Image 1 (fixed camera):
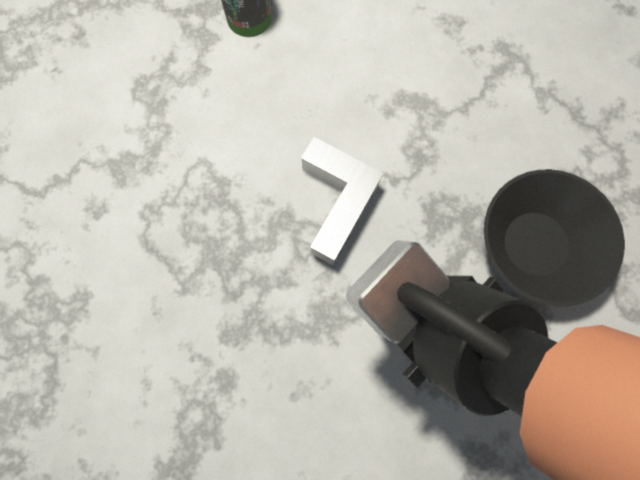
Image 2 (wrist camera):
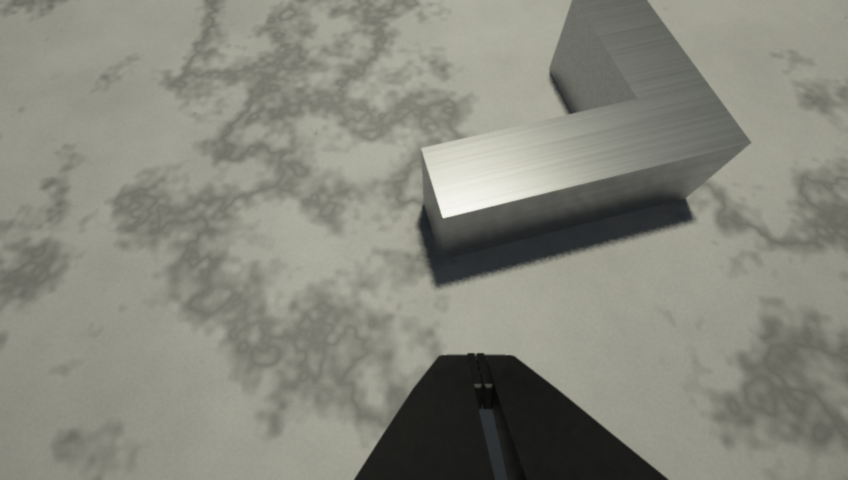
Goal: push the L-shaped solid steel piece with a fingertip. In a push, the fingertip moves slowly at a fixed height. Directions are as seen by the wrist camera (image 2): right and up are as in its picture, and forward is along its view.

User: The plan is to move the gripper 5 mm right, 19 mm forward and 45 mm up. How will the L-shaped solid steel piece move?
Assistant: It slides, and turns clockwise by about 10° (seen from above).

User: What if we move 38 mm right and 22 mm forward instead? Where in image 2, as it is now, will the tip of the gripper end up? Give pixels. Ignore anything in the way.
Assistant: (595, 340)

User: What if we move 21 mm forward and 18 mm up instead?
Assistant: (466, 278)
